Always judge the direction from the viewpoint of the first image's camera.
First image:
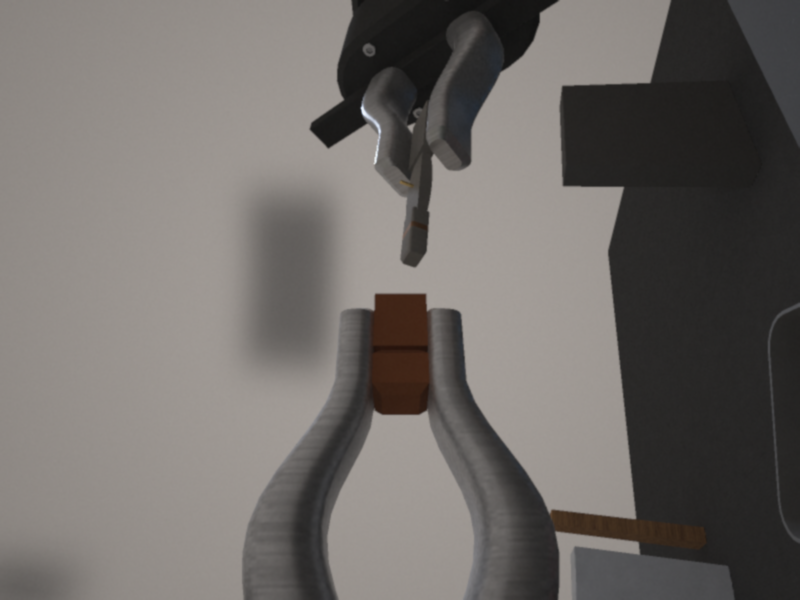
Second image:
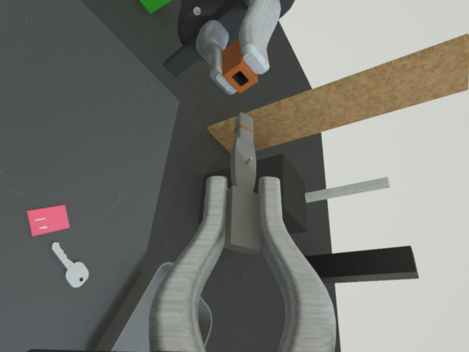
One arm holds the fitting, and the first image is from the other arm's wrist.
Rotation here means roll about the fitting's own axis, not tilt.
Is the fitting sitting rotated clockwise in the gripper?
no
